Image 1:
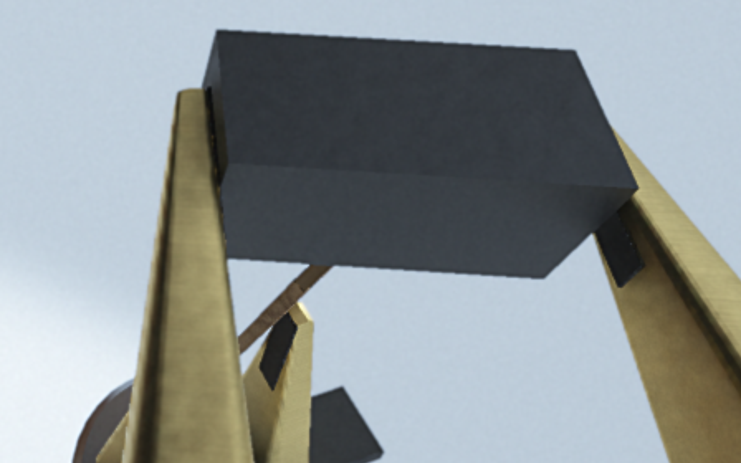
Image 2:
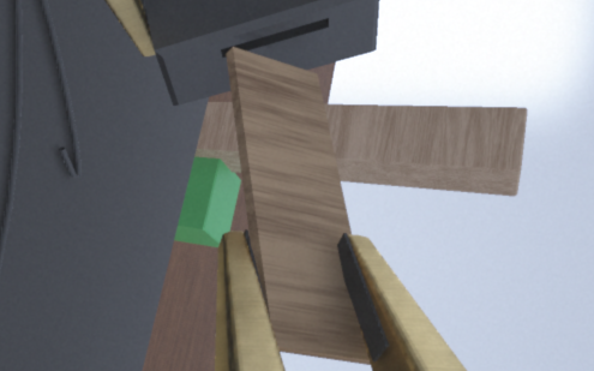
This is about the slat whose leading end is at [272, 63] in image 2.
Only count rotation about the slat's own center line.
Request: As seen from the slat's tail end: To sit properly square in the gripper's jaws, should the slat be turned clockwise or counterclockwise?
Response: counterclockwise
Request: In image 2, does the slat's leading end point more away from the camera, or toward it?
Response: away
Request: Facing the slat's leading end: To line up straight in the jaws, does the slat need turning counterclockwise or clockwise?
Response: clockwise
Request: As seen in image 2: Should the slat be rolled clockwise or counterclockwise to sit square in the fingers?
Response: counterclockwise
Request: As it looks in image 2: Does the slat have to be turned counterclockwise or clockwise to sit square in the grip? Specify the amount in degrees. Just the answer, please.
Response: 22° counterclockwise
